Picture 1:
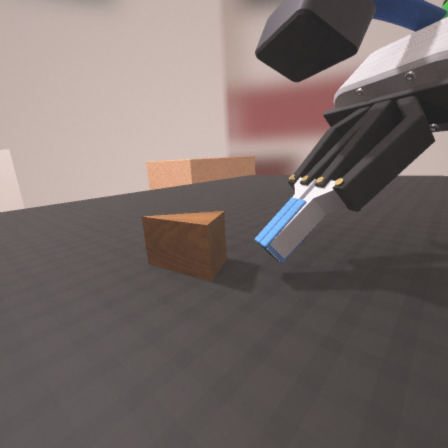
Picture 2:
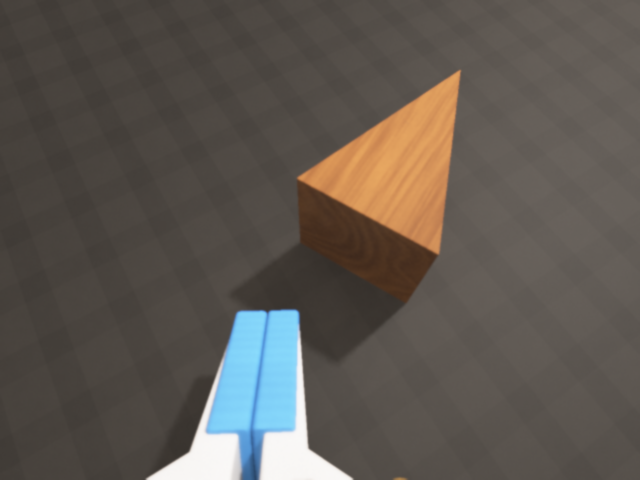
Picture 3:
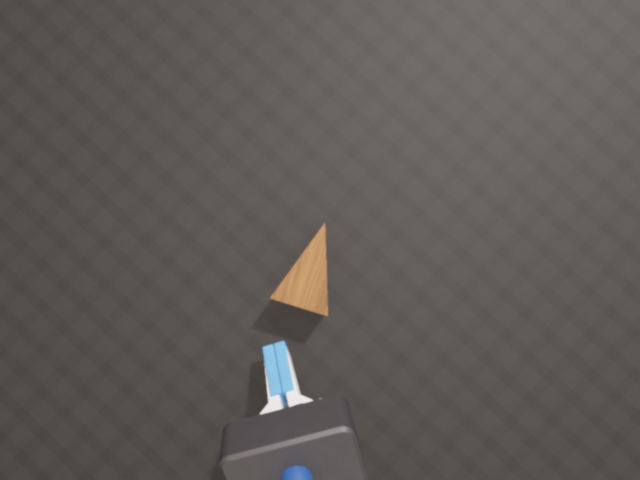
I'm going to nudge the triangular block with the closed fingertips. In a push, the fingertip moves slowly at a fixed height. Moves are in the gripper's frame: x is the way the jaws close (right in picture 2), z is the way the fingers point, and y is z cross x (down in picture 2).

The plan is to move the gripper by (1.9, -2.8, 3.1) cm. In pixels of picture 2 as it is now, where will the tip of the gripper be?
(335, 198)

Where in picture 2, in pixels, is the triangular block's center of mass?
(389, 198)

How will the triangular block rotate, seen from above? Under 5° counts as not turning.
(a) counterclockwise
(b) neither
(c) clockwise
c

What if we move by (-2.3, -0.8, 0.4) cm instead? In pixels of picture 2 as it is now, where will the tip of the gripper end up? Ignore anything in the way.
(176, 308)

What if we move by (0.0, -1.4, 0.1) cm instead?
(266, 290)
